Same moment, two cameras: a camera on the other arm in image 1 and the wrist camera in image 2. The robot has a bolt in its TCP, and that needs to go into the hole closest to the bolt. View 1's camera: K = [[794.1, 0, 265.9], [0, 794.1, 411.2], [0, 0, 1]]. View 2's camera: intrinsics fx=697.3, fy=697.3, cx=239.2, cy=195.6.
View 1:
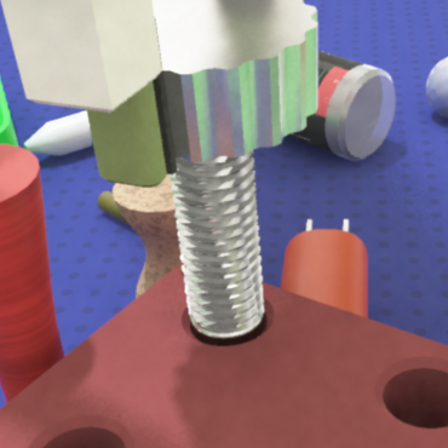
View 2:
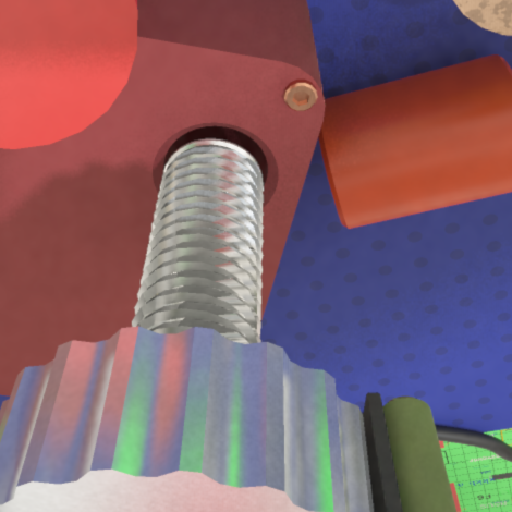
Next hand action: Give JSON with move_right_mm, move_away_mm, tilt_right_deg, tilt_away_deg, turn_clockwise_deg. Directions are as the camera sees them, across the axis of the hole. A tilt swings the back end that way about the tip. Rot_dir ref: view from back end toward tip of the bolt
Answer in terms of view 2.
{"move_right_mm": 0.4, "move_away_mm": 0.0, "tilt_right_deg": 1, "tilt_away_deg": -1, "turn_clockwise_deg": 0}

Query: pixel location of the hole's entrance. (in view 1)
[227, 316]

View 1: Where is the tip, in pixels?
[227, 315]

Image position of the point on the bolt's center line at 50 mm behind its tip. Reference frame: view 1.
[208, 139]

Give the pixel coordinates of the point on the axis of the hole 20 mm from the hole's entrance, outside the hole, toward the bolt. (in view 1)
[220, 252]

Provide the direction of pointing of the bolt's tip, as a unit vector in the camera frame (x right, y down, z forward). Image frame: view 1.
[0.04, 0.69, 0.72]

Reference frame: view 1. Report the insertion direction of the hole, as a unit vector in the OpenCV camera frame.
[0.05, 0.71, 0.70]

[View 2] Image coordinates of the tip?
[213, 177]

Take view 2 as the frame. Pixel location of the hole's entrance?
[215, 176]

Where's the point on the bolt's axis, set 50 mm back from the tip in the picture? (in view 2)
[189, 394]

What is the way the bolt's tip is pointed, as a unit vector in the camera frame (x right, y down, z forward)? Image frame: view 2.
[0.04, -0.63, 0.77]

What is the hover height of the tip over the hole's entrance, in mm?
0.5 mm

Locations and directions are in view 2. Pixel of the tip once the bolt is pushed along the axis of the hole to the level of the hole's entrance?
[213, 176]

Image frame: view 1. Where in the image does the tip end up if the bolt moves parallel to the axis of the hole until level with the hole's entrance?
[227, 317]

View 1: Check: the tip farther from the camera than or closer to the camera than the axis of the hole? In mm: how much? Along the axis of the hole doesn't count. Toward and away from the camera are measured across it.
Closer, 0.4 mm
